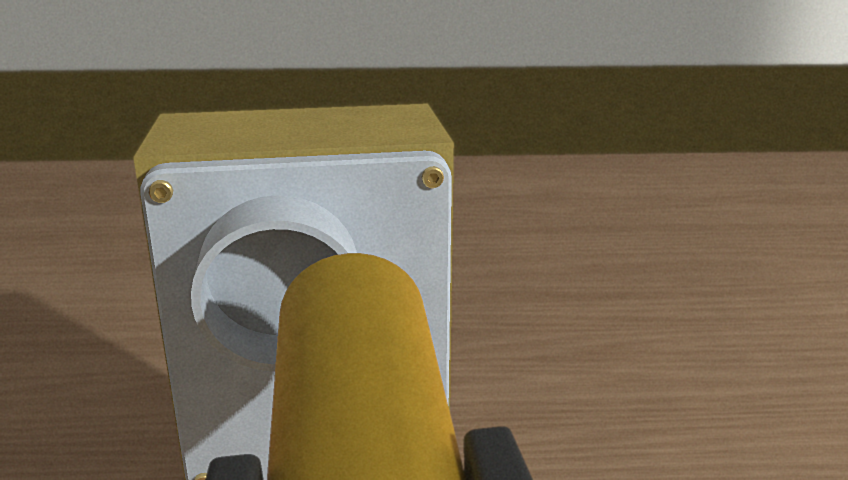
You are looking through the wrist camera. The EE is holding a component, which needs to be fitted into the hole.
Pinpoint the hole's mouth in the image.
[278, 299]

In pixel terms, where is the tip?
[352, 316]

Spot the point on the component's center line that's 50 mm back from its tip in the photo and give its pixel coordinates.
[364, 464]

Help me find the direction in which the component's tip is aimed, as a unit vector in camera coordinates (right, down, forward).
[-0.13, -0.44, 0.89]

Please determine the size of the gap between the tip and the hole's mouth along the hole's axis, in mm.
16.9 mm

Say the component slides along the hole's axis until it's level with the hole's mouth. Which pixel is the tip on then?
[347, 284]

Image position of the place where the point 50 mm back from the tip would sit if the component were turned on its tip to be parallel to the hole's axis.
[372, 453]

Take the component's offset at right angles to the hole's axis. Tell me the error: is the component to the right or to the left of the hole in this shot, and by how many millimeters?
To the right, 17.6 millimeters

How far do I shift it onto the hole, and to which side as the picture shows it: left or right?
17.6 mm to the left

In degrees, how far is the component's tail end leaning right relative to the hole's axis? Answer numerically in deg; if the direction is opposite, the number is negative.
-1.6

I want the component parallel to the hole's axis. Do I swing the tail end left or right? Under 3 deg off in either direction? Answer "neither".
neither

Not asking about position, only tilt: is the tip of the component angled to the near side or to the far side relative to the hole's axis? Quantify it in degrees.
near side, 2.8 deg

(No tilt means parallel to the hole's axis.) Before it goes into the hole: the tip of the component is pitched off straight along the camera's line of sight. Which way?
Toward the lens

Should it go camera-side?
No.

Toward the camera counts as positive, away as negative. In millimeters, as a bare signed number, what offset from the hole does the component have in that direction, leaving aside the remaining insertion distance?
2.9
